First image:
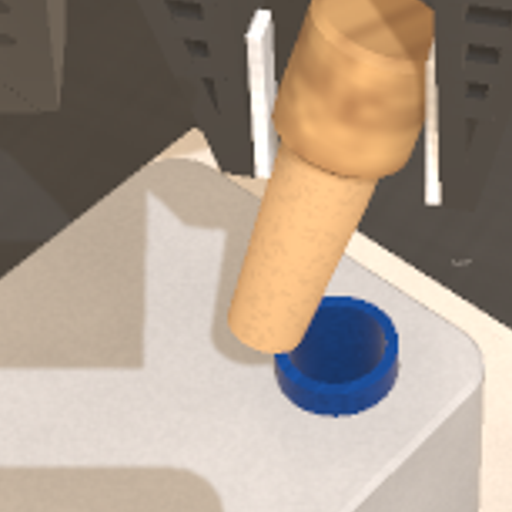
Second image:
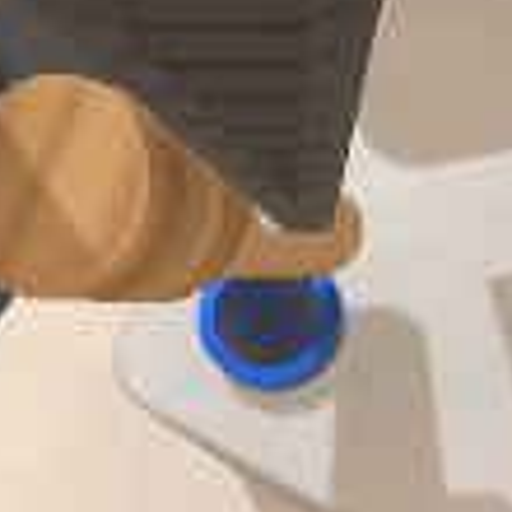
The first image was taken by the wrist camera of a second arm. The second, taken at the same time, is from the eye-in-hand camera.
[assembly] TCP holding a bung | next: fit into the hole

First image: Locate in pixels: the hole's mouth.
[336, 344]
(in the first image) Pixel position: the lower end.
[265, 325]
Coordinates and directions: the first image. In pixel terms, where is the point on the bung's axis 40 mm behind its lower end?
[374, 47]
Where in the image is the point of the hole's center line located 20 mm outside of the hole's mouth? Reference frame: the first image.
[332, 231]
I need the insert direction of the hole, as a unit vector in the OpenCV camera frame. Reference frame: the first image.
[-0.05, 0.73, 0.69]
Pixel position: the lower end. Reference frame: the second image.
[322, 230]
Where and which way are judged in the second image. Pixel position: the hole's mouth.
[268, 313]
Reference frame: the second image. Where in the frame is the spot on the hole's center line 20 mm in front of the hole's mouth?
[224, 256]
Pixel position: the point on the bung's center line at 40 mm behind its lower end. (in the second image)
[73, 189]
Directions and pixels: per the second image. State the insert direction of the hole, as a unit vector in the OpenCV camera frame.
[0.00, 0.35, 0.94]
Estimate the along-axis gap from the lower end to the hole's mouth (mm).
9 mm
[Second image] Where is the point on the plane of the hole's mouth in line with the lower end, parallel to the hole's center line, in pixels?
[336, 257]
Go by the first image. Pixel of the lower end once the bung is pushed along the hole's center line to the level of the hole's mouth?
[268, 375]
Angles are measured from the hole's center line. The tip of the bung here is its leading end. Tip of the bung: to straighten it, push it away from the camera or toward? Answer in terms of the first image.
Away
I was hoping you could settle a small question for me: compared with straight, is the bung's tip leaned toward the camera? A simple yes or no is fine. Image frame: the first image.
Yes
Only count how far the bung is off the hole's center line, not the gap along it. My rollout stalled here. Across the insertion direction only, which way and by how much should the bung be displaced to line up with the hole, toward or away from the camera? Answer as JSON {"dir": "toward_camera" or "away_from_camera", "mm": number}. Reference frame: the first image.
{"dir": "away_from_camera", "mm": 4}
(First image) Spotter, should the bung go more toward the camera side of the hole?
No
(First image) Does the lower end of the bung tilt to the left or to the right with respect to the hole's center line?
left
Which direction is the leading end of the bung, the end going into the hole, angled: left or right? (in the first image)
left
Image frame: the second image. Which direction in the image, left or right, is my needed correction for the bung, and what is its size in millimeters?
Left, 7 mm
